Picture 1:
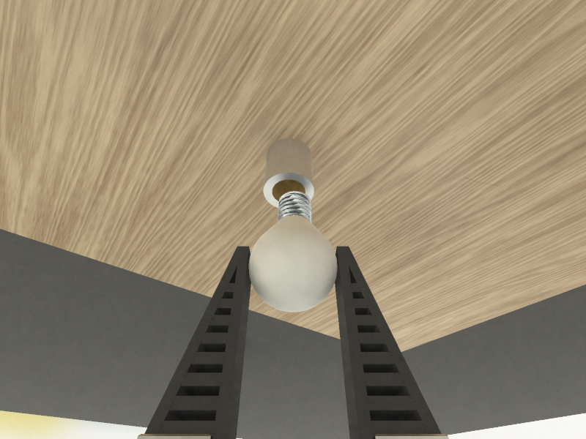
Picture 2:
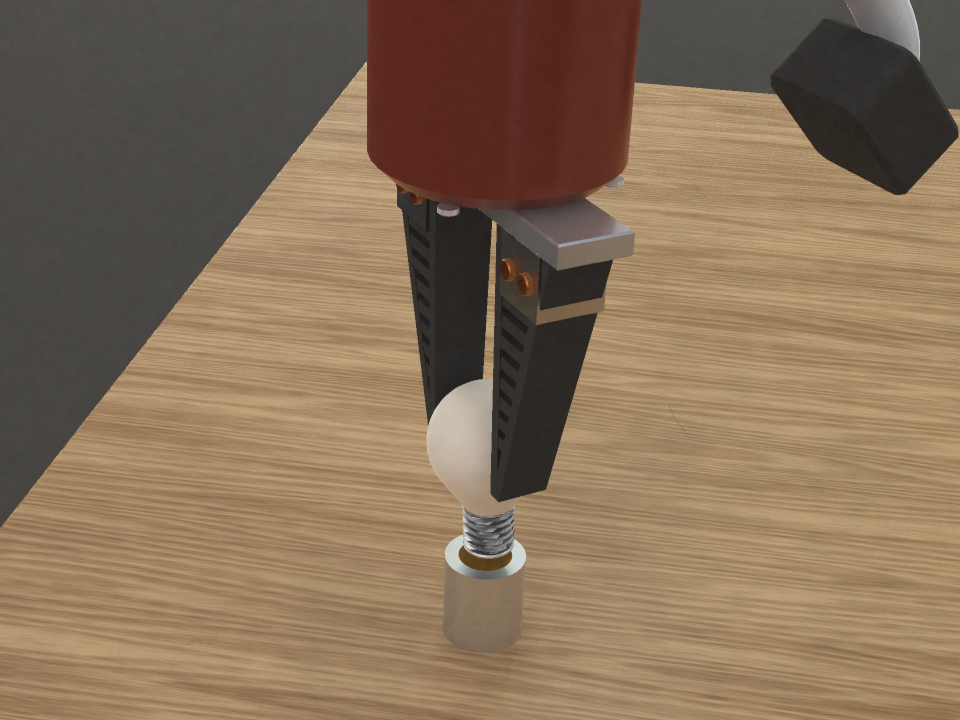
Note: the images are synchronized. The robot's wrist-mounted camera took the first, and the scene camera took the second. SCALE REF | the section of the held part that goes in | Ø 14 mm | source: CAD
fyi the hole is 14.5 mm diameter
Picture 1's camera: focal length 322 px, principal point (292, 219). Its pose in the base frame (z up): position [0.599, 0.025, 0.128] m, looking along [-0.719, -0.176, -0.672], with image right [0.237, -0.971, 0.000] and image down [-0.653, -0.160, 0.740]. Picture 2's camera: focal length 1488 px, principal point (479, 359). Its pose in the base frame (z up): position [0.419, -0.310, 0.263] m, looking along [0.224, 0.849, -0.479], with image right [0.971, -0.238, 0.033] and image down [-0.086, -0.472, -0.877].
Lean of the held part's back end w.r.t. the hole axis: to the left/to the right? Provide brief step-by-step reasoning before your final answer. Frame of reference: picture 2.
Leading end at (488, 544)
30 mm back along its center line: (488, 448)
If it were straight, that would be at (492, 449)
The difference has a component of 4.5 px to the left
At about 3.9 px/mm, that's 4.5 / 3.9 = 1.2 mm
Its back end leans asin(1.2 / 30) = 2° that way, so its leading end points to the right
=> left
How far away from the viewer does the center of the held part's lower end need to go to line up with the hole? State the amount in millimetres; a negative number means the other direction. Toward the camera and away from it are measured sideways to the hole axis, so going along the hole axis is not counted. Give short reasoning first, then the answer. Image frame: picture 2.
Picture 2: leading end at (488, 544), hole at (485, 554)
Picture 1: leading end at (294, 201), hole at (288, 192)
Let g be the gap along the axis, d the offset away from picture 2's camera, and s the offset to the right in picture 2
s ≈ 0.7 mm
In picture 2 it looks 2.6 mm out along the axis: 0.81 g + 0.59 d = 2.6
In picture 1 it looks 2.7 mm across the axis (right is positive): -0.88 d + 0.47 s = 2.7
Solving: g = 5.2 mm, d = -2.7 mm
=> 2.7
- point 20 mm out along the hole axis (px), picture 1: (288, 226)
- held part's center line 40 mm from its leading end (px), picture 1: (292, 285)
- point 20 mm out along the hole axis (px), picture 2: (488, 492)
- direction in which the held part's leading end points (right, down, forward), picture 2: [0.00, 0.88, 0.47]
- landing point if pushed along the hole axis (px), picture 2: (487, 560)
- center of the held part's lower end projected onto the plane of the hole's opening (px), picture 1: (294, 193)
